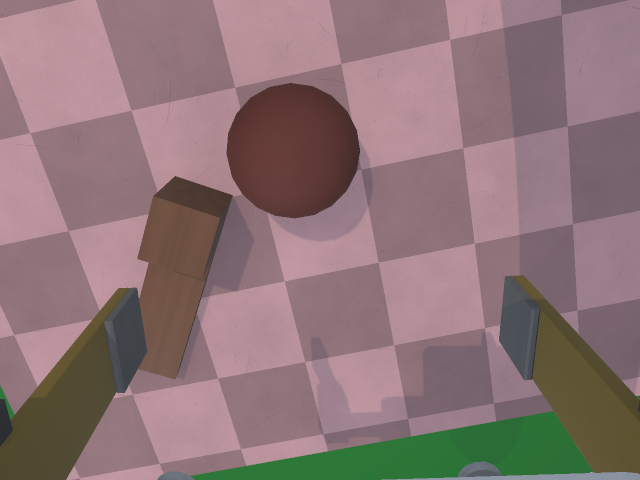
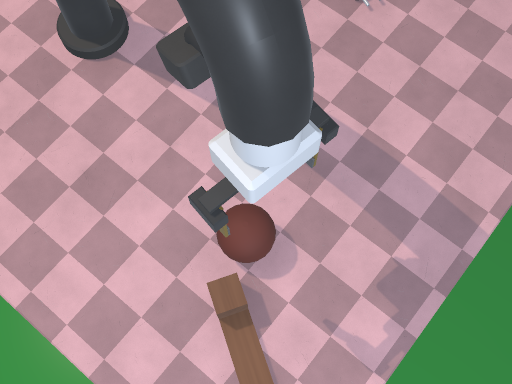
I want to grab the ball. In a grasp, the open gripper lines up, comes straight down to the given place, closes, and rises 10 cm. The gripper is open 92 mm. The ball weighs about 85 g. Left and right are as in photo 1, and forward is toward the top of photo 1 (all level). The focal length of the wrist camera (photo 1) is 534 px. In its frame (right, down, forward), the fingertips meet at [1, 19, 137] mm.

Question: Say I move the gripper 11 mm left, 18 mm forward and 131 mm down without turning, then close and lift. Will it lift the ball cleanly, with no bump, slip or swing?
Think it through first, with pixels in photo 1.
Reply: Open fingertips: [198, 154] and [391, 148]
Their height above the table: 40 mm
Way in: clear.
The fingers overlap it by 25 mm from their tips.
Width at the pads: 62 mm
Once gripped, the pads press on it about 10° from head-on.
Weight: about 85 g
Center of mass: [293, 151], 2 mm horizontally from the middle of where it's gripped
The pads can hold that.
Answer: Yes.
